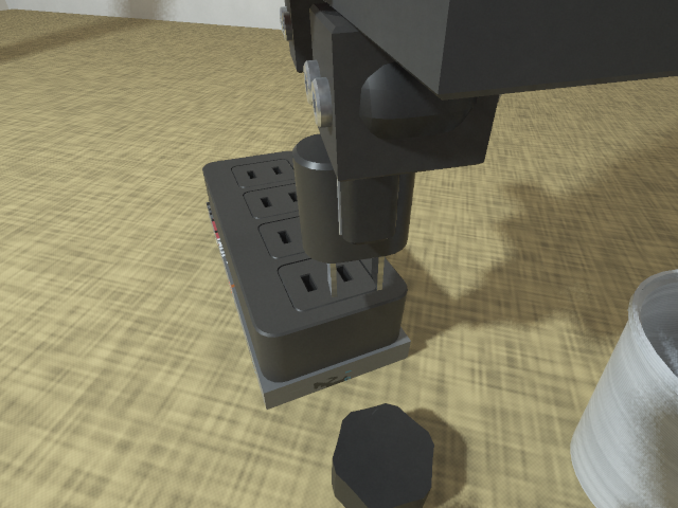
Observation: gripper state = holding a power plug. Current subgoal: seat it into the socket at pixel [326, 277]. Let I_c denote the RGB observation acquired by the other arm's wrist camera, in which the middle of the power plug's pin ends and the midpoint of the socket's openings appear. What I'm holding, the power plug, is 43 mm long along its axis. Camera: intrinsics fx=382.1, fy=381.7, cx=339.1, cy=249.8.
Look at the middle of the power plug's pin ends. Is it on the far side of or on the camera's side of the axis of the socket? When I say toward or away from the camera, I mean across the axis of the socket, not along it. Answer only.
Camera's side

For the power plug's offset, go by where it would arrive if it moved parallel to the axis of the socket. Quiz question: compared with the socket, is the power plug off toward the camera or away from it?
Toward it

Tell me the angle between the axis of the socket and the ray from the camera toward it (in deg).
47 degrees

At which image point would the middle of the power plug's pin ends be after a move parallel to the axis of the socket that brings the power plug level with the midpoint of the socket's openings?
(352, 315)

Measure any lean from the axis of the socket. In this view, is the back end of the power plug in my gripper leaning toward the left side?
Yes

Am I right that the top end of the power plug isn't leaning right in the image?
Yes

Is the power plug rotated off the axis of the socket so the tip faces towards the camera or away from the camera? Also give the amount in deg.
Away, 2 degrees

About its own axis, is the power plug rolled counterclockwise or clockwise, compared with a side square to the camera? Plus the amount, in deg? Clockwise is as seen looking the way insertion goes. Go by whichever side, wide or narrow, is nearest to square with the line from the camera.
Counterclockwise, 13 degrees

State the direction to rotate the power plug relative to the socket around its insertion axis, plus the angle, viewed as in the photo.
counterclockwise, 13°

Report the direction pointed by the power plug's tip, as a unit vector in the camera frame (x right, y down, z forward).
[0.02, 0.76, 0.64]

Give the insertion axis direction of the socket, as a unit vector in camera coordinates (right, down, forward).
[-0.03, 0.78, 0.62]
